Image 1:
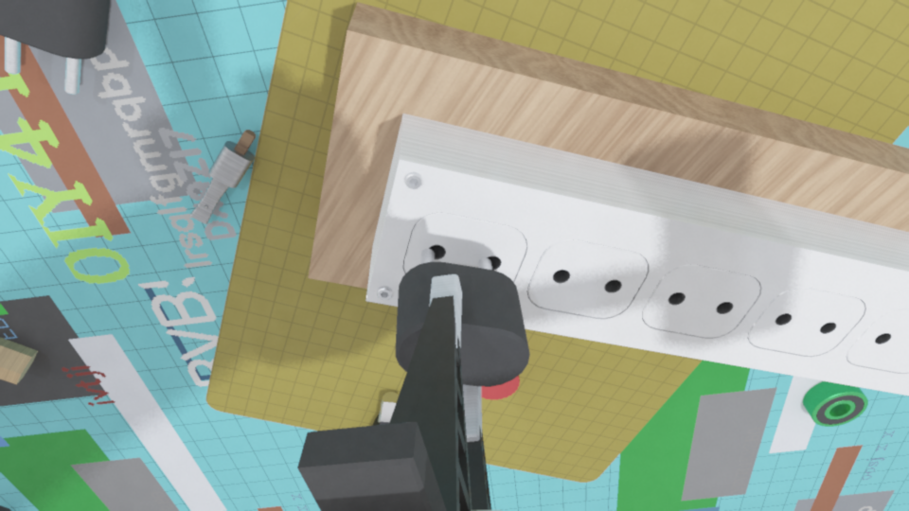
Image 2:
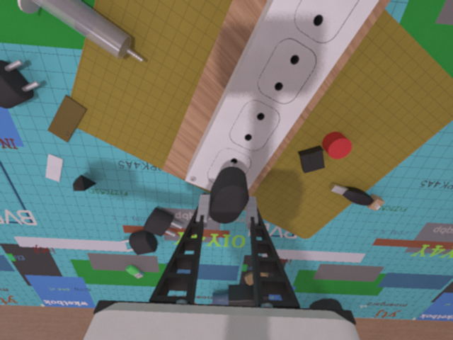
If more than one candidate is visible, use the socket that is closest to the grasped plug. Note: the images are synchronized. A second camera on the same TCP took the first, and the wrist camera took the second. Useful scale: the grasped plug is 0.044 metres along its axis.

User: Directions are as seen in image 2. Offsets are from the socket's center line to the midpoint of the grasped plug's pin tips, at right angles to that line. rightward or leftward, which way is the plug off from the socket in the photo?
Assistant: leftward

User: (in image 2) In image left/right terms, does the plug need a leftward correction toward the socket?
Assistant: No

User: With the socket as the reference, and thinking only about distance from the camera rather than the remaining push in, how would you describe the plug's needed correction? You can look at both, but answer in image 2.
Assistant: Closer to the camera

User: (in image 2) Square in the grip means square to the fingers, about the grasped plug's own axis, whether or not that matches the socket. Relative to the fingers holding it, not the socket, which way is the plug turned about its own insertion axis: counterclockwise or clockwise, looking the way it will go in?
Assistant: Clockwise

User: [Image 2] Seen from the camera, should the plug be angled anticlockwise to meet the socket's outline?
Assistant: No

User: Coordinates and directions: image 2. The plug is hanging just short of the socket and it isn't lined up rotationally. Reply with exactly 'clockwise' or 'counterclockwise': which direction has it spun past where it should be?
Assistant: counterclockwise
